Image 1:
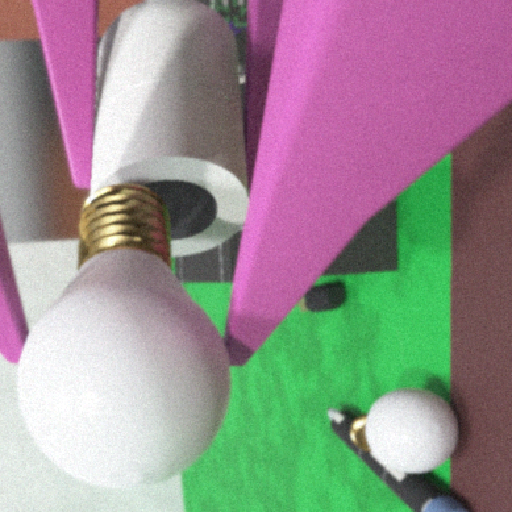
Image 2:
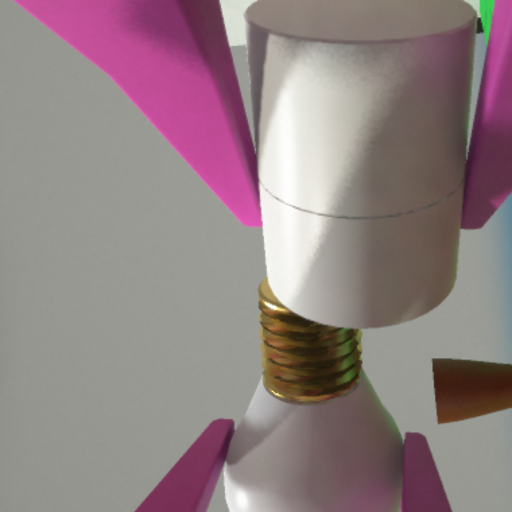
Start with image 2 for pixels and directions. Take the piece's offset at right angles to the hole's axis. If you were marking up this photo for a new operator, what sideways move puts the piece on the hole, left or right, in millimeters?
Right, 9 mm

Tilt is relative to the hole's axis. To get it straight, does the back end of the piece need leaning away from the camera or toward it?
Away from the camera

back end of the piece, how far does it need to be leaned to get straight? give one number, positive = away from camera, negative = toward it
+10°

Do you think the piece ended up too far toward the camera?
Yes

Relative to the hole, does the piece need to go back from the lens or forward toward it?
Back from the lens, 1 mm.
